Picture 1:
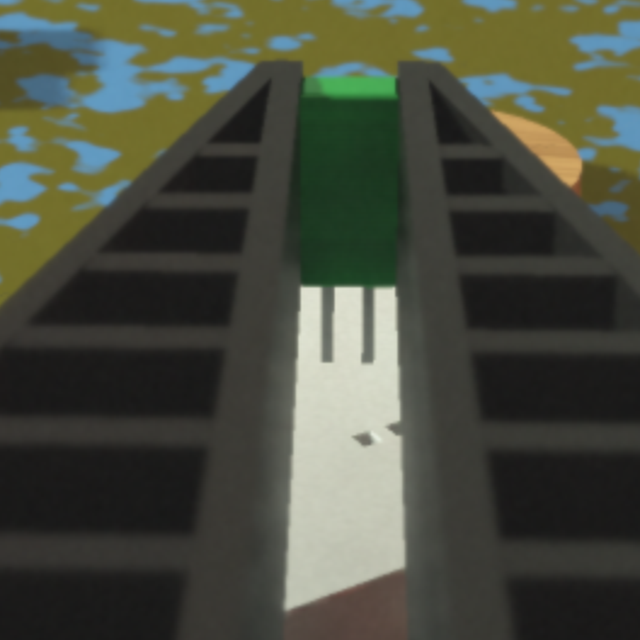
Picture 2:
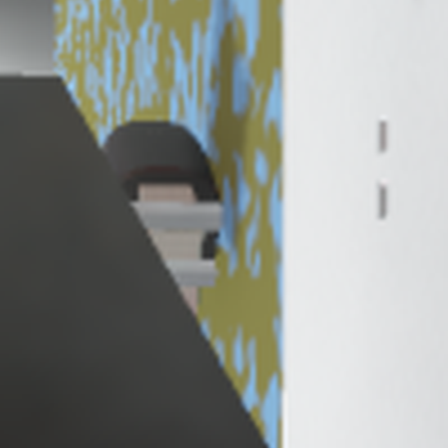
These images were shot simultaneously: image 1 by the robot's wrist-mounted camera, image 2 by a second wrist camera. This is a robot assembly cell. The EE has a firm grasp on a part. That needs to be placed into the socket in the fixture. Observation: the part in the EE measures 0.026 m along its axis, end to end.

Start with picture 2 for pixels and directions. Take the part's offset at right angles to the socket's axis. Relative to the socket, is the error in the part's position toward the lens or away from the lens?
Toward the lens
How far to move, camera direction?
1 mm away from the camera.
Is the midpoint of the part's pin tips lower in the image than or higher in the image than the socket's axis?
Lower
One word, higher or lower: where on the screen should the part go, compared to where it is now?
higher
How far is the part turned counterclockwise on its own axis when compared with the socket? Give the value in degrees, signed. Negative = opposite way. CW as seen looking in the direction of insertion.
-32
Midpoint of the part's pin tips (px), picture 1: (347, 360)
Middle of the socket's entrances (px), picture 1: (383, 433)
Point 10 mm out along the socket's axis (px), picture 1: (385, 335)
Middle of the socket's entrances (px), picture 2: (383, 166)
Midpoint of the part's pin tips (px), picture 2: (217, 245)
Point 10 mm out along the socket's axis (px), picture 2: (196, 166)
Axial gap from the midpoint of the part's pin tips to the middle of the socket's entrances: 9 mm
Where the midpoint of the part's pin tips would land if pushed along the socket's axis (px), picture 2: (385, 245)
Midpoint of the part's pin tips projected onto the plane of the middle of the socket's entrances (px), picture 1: (347, 448)
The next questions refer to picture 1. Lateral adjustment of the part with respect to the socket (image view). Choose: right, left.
Right
